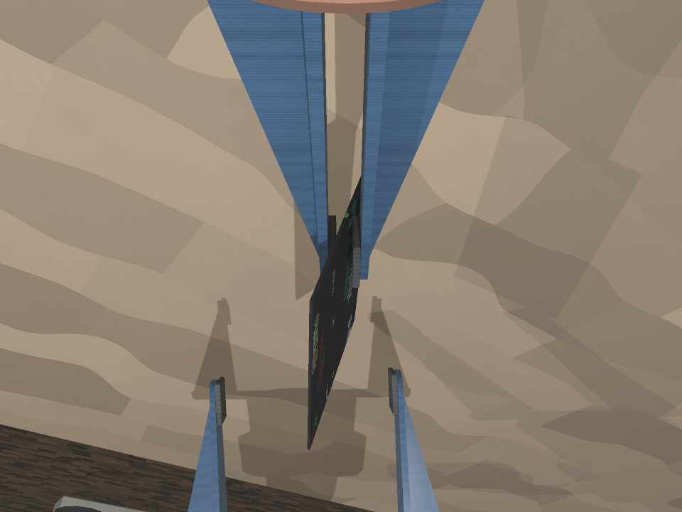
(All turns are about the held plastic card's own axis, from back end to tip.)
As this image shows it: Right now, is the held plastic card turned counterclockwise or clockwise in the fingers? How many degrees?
16.8° clockwise

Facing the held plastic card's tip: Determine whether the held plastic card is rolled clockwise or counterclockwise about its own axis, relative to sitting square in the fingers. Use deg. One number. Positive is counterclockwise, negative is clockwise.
16.8

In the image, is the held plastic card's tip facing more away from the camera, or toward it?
Away

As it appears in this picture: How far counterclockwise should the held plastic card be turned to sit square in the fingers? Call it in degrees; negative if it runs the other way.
16.8
